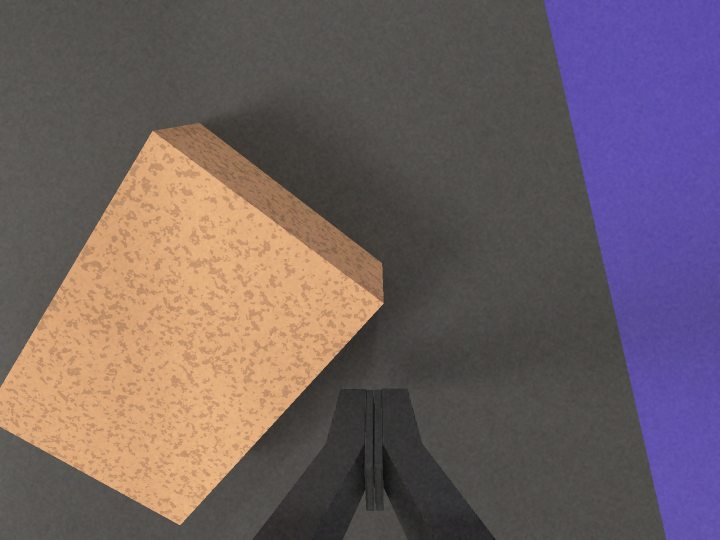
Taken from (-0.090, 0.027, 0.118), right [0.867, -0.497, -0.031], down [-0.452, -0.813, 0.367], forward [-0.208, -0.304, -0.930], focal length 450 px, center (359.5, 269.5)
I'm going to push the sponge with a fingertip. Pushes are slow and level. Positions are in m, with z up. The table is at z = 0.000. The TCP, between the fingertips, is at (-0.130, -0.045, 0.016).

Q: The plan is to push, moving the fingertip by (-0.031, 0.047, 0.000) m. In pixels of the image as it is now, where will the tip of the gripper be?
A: (181, 327)

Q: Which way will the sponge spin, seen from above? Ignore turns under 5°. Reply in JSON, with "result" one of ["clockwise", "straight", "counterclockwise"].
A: {"result": "counterclockwise"}

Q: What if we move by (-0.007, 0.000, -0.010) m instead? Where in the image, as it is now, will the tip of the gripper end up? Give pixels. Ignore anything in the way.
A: (353, 397)

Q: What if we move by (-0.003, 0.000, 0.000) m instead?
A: (365, 413)

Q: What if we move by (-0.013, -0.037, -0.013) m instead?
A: (394, 480)

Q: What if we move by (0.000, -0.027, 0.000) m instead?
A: (418, 473)

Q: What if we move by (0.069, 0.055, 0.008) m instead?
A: (551, 92)
